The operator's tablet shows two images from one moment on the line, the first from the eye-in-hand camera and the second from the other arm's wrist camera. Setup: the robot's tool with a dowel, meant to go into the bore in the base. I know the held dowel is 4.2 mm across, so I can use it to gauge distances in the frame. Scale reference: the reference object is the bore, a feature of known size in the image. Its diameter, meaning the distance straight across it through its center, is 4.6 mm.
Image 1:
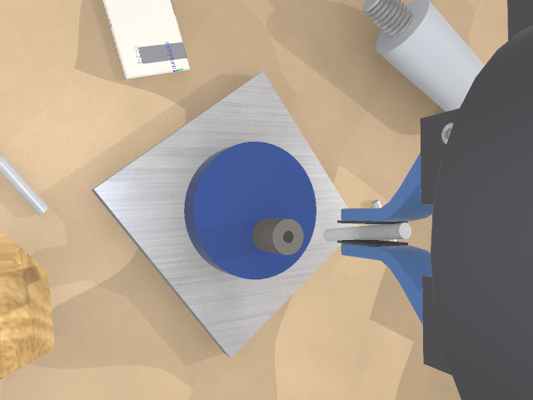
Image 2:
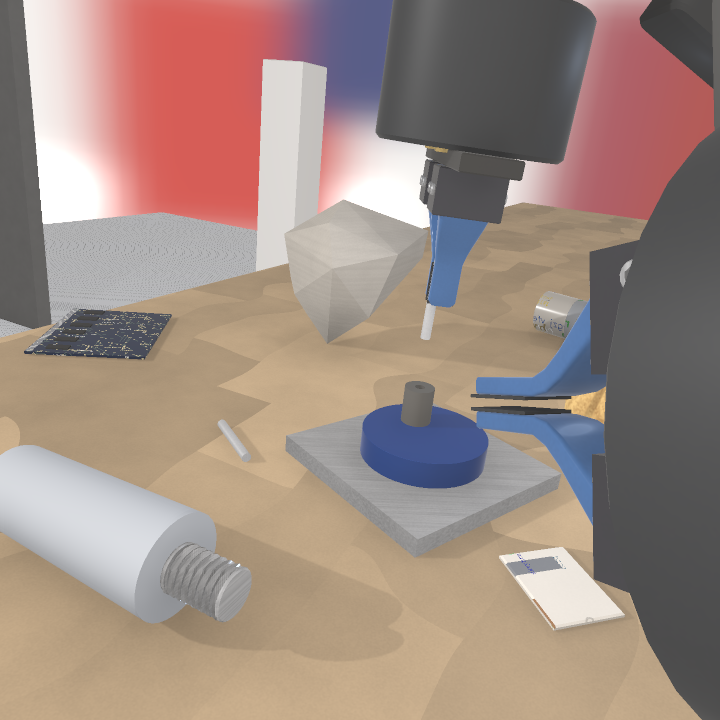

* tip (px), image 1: (328, 235)
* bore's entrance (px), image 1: (288, 236)
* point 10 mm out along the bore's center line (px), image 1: (302, 238)
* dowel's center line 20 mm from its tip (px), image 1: (368, 232)
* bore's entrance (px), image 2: (420, 386)
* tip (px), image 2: (425, 338)
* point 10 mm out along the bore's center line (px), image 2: (422, 366)
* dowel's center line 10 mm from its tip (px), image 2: (429, 316)
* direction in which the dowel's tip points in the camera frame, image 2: [-0.13, 0.90, 0.42]
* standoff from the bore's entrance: 23.8 mm
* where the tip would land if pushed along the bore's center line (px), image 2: (418, 388)
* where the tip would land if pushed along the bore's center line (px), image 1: (290, 232)

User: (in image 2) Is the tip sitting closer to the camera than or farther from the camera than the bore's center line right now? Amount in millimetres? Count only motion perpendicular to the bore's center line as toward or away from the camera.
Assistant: 1.9 mm closer

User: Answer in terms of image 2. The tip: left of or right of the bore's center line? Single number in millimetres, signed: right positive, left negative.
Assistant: -0.6

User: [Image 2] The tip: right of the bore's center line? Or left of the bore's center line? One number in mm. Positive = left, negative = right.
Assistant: 0.6

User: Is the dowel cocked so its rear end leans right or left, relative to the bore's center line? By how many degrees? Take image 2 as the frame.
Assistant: 2° right

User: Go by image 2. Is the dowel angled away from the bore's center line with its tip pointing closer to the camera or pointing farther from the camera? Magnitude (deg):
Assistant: 4° farther
